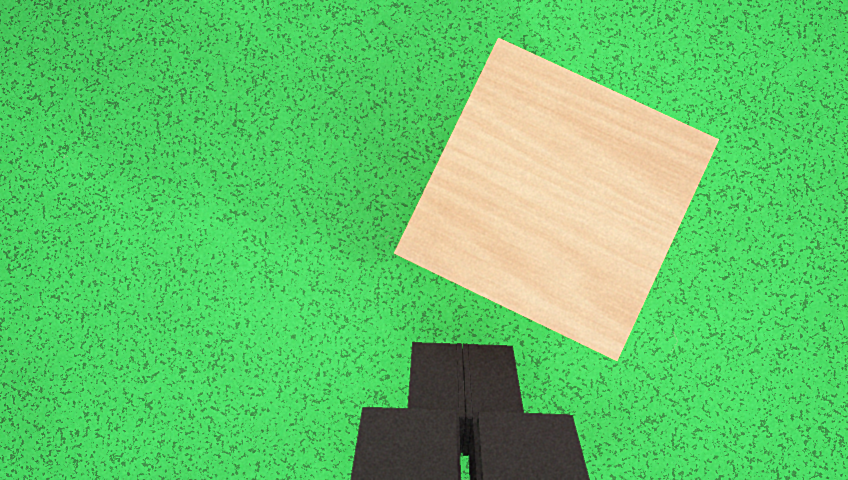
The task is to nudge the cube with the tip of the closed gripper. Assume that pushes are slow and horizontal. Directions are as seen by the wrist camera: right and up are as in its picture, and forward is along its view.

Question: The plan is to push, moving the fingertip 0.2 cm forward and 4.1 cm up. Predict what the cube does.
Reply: It slides, and turns clockwise by about 15° (seen from above).

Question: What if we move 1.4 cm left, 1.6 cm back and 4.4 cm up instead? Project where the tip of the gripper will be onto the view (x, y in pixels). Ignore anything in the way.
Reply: (415, 216)

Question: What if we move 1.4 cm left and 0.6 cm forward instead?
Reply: (415, 357)

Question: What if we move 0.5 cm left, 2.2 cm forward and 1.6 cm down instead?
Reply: (440, 392)

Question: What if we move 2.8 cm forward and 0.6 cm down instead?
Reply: (454, 358)

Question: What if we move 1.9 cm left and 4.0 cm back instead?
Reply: (391, 407)

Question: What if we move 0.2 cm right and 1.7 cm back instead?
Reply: (474, 376)
